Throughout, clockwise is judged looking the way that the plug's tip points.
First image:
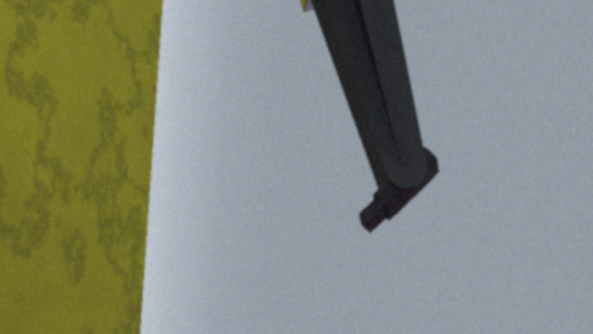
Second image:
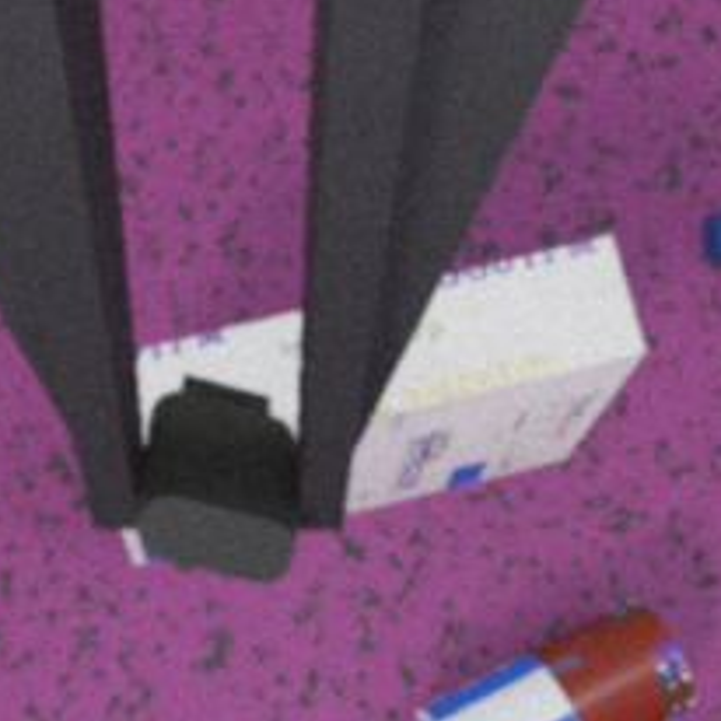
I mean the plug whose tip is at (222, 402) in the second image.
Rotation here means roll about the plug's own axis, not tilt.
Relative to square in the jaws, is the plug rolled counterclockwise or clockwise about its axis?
Clockwise
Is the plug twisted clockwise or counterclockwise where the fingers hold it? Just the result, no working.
Clockwise
